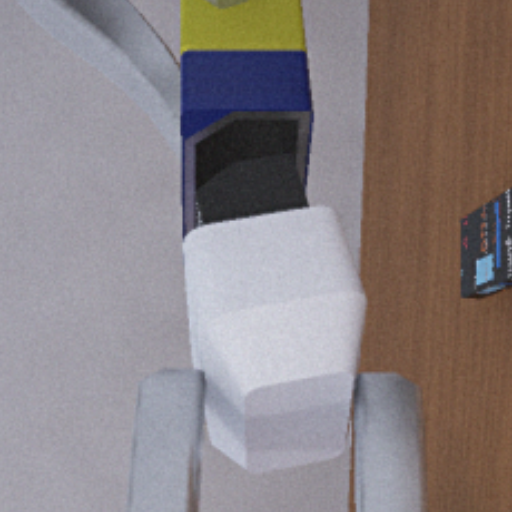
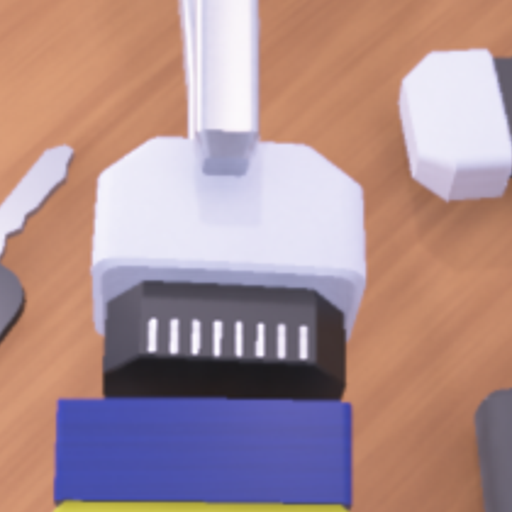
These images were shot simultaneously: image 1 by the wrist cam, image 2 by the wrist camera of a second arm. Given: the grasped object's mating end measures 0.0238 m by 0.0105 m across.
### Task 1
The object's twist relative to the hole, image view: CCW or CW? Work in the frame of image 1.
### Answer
CCW
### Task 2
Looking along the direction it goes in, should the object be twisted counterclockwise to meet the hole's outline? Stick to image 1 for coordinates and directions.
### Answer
No.
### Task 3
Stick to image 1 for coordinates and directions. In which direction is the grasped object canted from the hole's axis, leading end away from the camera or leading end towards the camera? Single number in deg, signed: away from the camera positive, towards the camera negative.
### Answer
-1
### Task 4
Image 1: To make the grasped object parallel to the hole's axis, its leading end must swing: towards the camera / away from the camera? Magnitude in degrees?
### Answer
1° away
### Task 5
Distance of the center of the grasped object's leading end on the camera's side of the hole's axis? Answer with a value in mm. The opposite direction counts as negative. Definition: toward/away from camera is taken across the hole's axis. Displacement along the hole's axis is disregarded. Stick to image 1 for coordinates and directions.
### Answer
-1.9
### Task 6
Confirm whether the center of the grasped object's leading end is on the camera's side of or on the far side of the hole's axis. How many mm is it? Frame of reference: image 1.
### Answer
1.9 mm to the far side
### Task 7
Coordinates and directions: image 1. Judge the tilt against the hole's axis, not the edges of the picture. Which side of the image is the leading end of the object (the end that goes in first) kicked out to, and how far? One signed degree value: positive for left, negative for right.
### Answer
10°
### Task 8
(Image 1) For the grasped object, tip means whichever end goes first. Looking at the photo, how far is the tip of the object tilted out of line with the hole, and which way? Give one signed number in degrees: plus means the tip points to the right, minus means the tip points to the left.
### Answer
-10°
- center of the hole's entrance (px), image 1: [243, 195]
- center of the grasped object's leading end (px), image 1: [243, 229]
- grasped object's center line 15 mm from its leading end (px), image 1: [273, 337]
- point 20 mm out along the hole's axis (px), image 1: [250, 339]
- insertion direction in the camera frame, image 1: [-0.05, -0.86, 0.52]
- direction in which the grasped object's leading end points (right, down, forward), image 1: [-0.22, -0.85, 0.49]
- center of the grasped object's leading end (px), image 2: [224, 385]
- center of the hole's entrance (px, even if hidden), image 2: [204, 420]
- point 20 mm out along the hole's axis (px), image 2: [206, 231]
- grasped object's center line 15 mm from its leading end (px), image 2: [226, 256]
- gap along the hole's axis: 3.5 mm
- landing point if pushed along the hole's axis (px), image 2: [223, 420]
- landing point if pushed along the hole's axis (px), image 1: [242, 206]
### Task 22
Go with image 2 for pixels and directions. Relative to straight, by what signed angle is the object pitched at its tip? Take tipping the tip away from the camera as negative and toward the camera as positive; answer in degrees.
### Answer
+10°
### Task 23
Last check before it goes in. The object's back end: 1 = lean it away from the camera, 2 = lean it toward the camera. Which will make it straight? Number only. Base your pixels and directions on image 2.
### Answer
2
